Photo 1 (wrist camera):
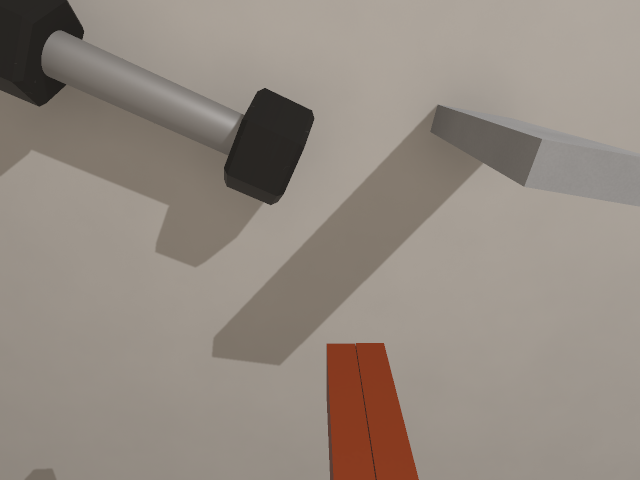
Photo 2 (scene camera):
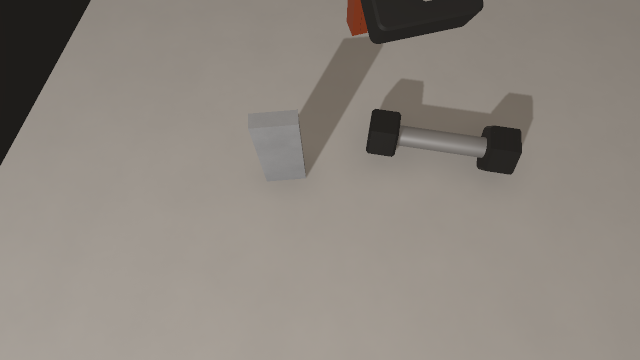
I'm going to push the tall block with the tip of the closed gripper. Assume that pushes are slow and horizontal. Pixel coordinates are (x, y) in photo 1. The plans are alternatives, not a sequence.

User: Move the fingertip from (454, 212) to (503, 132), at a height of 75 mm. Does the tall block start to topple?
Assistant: Yes.

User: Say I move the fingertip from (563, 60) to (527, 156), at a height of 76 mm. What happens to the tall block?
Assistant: It starts to tip over.

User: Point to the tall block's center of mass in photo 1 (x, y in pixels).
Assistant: (516, 142)
